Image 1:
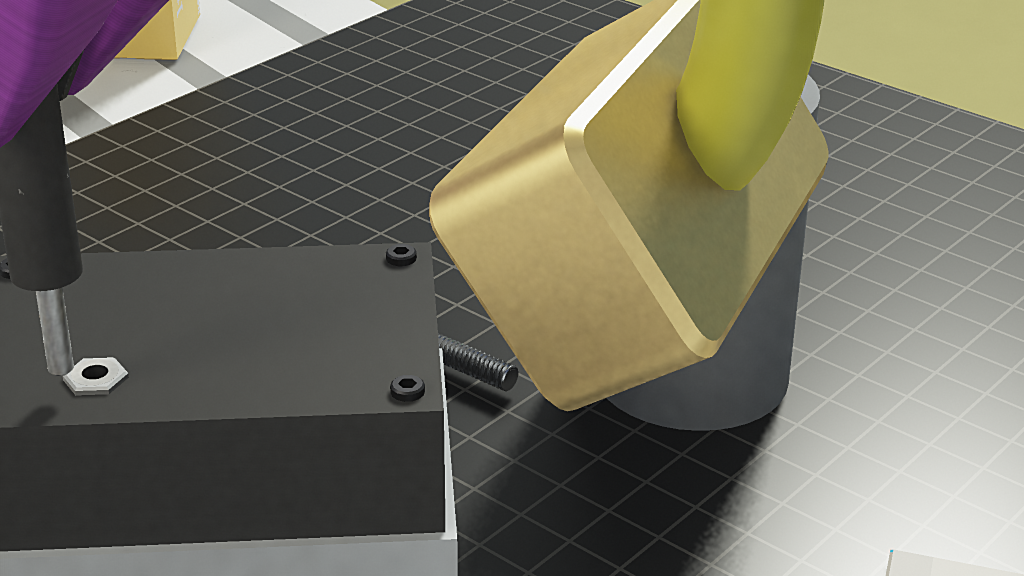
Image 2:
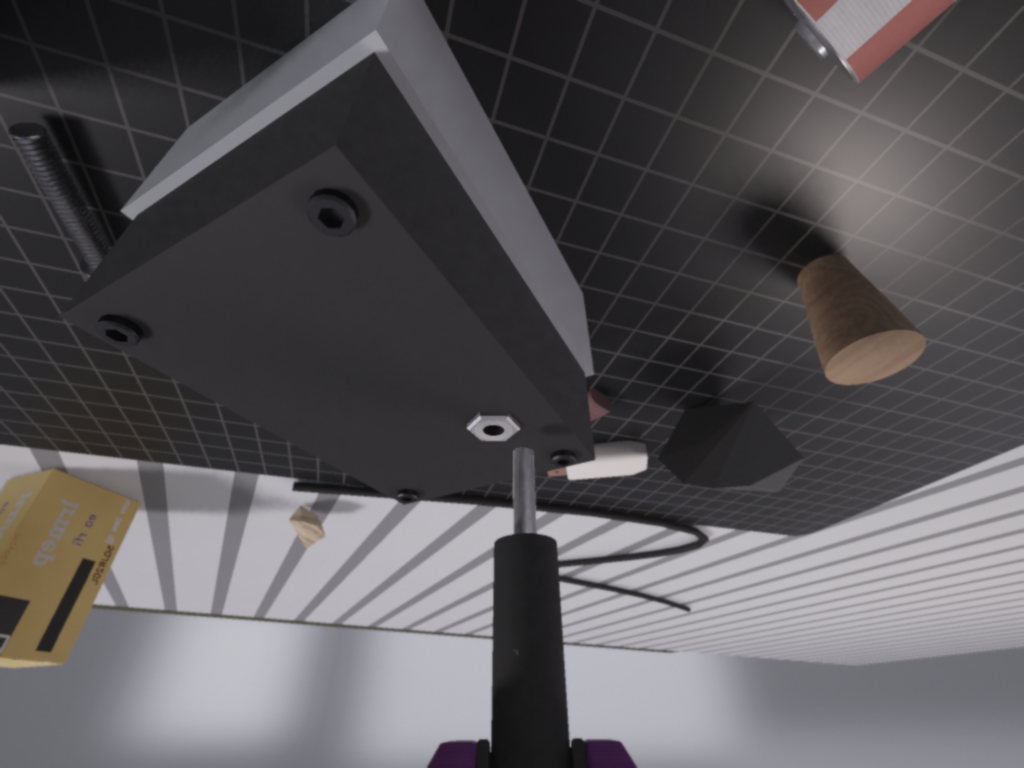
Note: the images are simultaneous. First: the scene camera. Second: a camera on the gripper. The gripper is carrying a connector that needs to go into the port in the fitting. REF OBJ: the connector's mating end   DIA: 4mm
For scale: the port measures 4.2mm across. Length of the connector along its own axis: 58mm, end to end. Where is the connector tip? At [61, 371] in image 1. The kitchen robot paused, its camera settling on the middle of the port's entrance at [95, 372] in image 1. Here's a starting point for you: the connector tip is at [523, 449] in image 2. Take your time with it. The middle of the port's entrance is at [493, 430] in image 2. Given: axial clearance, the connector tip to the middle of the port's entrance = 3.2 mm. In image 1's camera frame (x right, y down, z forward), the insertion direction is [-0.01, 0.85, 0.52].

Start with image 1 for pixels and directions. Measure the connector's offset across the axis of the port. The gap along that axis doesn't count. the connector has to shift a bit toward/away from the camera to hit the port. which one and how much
away, 3.2 mm

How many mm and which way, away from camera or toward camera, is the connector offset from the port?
3.2 mm toward the camera.
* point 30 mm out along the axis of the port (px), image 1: [72, 207]
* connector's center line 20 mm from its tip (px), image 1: [44, 261]
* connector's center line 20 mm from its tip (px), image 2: [525, 555]
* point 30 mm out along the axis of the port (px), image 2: [490, 596]
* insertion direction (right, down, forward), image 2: [-0.01, -0.81, 0.59]
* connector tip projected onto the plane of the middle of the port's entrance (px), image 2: [522, 435]
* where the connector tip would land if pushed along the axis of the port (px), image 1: [64, 388]

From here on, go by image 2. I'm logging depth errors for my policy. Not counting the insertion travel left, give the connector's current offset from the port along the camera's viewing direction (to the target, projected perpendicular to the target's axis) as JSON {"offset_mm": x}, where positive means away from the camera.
{"offset_mm": 1.9}
